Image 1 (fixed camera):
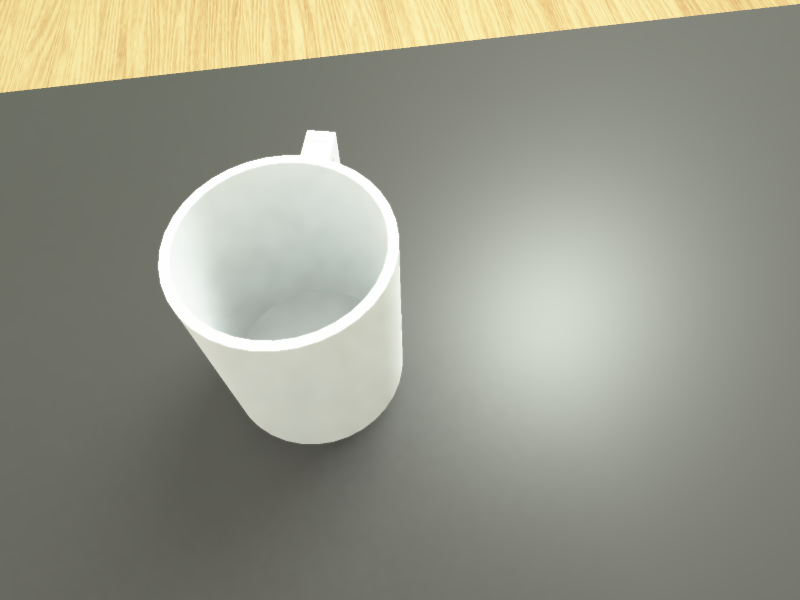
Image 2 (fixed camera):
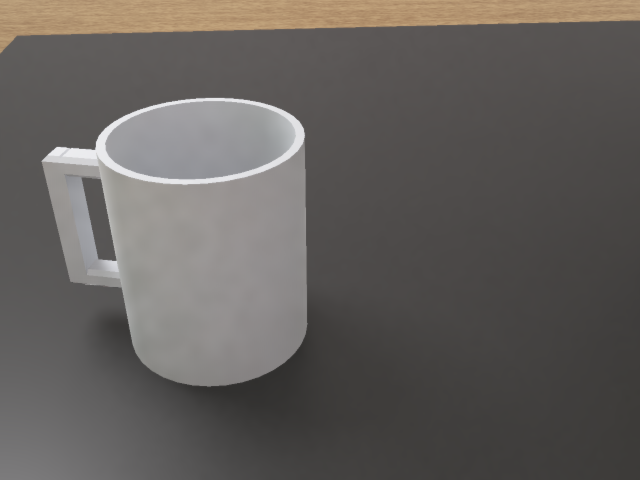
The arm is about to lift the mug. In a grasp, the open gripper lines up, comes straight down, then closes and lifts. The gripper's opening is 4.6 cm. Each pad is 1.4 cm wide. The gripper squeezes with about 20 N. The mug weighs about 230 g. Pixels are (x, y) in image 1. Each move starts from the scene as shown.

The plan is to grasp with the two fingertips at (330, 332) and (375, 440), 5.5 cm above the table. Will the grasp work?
Yes

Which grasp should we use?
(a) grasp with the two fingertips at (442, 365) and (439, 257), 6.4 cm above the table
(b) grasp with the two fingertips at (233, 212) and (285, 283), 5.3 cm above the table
(b)

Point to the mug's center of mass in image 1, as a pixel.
(307, 307)

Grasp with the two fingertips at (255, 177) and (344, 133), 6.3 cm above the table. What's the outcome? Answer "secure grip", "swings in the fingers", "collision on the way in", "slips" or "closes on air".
slips

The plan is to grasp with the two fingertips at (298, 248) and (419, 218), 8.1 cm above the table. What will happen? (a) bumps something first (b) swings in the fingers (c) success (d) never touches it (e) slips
c

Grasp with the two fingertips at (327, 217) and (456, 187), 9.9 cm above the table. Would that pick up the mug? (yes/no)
no
